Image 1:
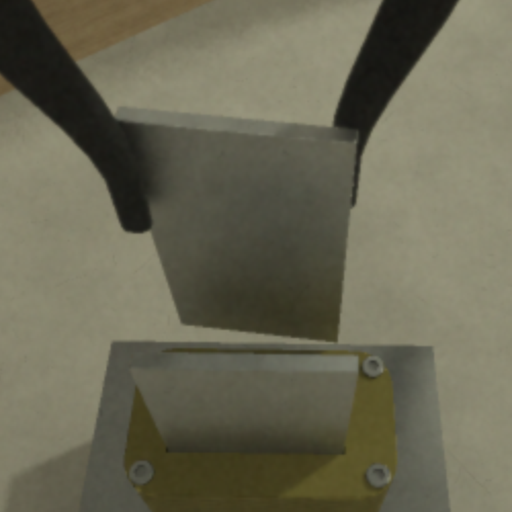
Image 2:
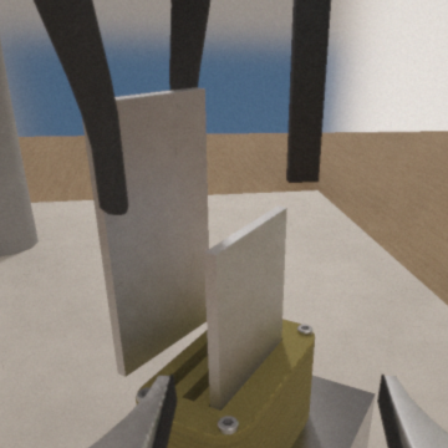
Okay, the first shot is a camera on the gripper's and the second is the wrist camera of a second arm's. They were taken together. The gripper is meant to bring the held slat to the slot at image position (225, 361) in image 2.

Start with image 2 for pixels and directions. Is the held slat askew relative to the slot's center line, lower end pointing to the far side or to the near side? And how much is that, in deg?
Far side, 1°

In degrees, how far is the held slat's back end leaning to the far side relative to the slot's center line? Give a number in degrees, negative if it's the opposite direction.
-1

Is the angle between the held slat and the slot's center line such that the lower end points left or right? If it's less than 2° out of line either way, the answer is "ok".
ok

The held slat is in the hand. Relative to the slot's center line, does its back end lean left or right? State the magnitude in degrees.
0°

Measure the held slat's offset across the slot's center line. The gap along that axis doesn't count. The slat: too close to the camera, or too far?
Too far

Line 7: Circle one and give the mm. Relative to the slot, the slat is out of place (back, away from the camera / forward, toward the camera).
Back, away from the camera, 13.2 mm

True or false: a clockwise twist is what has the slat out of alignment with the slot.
True

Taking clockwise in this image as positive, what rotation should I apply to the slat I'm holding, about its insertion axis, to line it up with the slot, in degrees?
-7°

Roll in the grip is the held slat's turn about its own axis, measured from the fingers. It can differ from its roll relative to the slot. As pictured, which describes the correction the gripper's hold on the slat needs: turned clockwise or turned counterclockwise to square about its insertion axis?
It needs to be turned counterclockwise.

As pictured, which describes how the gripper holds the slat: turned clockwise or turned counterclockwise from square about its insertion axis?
It's held turned clockwise from square.
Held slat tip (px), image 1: (260, 328)
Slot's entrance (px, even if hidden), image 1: (258, 408)
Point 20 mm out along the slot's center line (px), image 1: (254, 379)
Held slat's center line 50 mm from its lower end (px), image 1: (248, 234)
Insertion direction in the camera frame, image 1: [-0.02, 0.58, 0.81]
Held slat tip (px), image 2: (168, 344)
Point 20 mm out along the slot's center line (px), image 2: (224, 313)
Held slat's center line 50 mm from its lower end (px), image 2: (158, 217)
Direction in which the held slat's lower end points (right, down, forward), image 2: [-0.04, 0.87, 0.48]
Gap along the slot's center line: 0.4 mm
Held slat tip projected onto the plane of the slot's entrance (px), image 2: (168, 345)
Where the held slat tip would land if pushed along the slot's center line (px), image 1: (260, 328)
